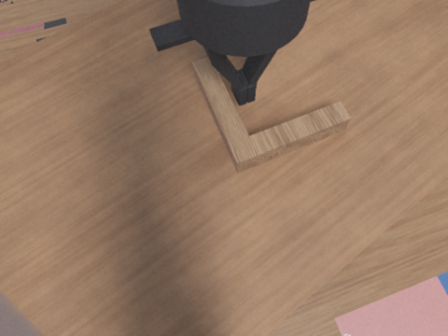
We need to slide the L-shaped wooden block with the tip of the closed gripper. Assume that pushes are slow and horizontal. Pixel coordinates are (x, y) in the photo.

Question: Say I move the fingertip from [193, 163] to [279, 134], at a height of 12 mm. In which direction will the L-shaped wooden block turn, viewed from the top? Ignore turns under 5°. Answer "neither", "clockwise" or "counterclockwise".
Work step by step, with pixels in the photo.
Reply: In the photo, it goes mostly right.
The center of mass is at [256, 121].
The push's line passes below the center of mass.
Pushing right, below the center of mass, turns it counterclockwise.
Answer: counterclockwise
